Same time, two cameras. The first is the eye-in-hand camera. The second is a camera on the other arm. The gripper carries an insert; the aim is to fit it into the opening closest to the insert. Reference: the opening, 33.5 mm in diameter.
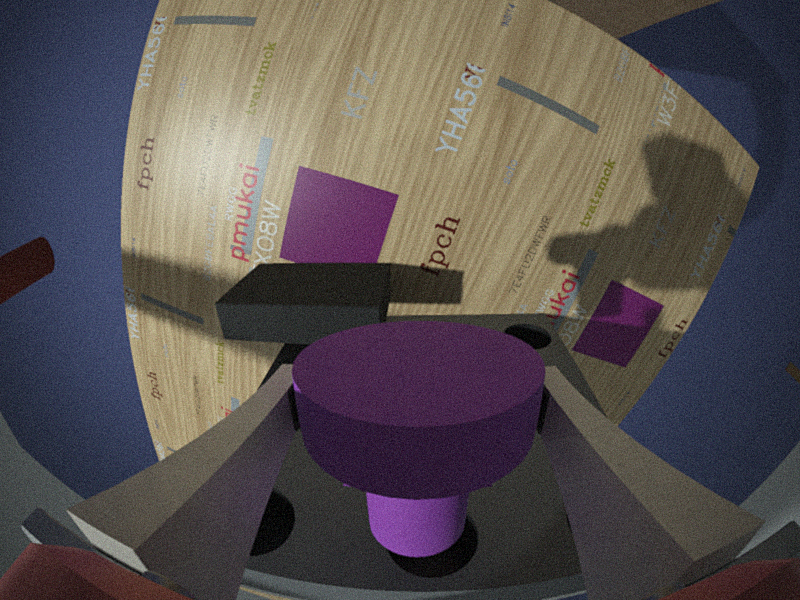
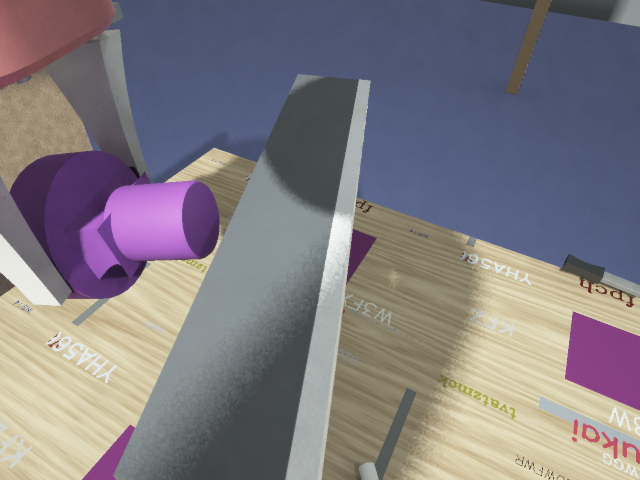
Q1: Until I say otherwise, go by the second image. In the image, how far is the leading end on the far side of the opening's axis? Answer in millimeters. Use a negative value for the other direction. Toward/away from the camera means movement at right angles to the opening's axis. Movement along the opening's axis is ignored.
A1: -6.1

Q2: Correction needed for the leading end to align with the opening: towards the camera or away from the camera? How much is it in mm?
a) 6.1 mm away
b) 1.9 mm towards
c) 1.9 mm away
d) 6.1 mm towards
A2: a

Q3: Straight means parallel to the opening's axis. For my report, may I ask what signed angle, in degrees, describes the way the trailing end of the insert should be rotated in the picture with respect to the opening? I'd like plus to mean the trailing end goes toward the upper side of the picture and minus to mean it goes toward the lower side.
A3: +9°

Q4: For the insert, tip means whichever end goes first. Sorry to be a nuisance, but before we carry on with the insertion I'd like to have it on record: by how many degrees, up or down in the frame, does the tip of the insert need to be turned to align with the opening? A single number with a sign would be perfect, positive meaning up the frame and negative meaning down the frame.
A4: -9°

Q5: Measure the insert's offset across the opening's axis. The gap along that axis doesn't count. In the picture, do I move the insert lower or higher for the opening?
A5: Move it higher in the picture.

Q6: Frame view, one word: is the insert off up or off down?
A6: down

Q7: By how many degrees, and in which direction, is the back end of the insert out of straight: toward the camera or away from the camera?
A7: 9°, away from the camera

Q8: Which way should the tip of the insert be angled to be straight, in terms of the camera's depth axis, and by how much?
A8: Away from the camera, 9°
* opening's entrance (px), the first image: (432, 536)
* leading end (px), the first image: (417, 522)
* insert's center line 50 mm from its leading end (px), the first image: (418, 385)
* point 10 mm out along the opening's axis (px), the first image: (433, 525)
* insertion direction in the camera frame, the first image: [0.04, 0.90, 0.43]
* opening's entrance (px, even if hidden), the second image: (255, 223)
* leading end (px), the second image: (202, 219)
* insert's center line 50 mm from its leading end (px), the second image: (88, 225)
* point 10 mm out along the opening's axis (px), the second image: (230, 220)
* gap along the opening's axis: 18.7 mm
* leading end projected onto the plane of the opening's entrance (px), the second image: (251, 225)
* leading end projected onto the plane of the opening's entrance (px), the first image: (417, 544)

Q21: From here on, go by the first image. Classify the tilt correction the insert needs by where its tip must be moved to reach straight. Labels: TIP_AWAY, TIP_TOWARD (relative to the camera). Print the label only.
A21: TIP_AWAY

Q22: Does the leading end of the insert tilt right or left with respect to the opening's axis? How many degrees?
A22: 0 degrees
